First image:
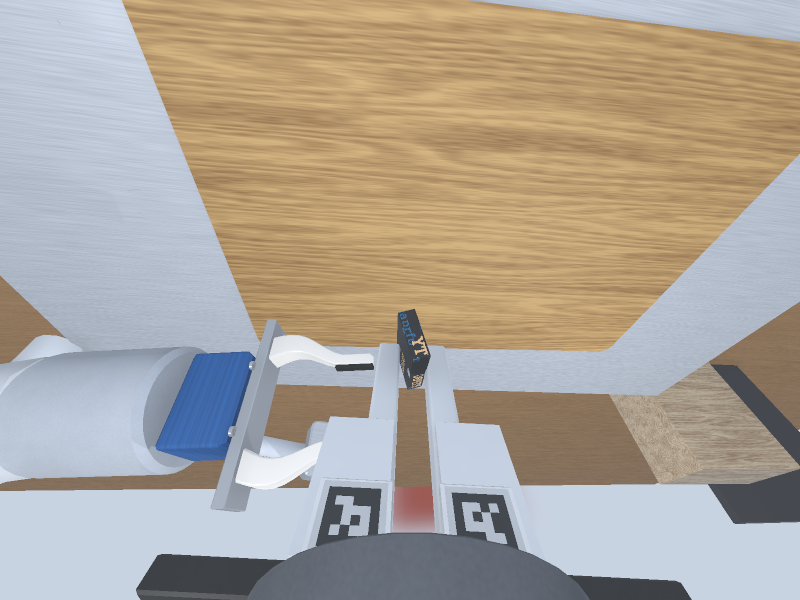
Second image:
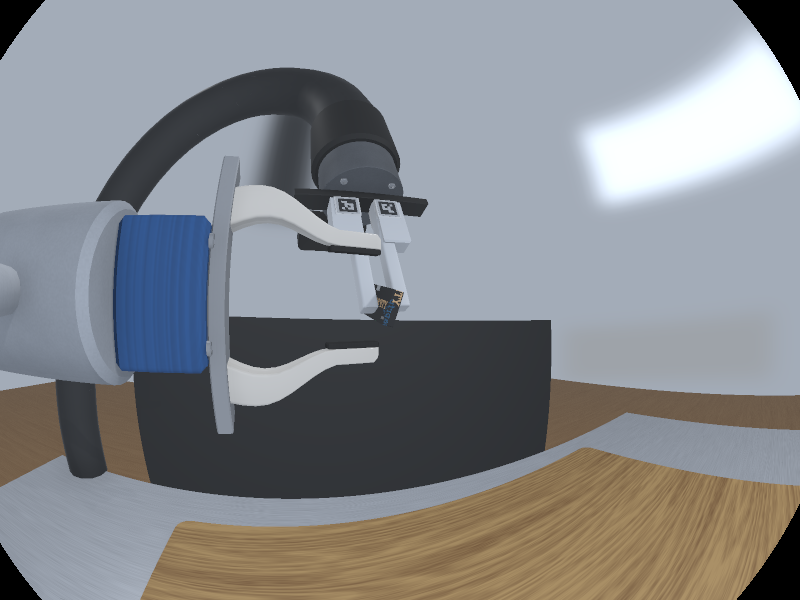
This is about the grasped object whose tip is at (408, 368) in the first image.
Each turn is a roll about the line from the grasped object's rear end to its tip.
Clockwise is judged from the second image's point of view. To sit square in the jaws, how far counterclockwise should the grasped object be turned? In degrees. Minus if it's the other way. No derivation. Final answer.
18

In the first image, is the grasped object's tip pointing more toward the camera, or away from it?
away

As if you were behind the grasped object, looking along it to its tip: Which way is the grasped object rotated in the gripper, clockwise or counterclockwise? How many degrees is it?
counterclockwise, 18°

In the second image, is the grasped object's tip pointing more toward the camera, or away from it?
toward

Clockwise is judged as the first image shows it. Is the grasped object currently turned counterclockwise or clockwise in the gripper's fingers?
counterclockwise
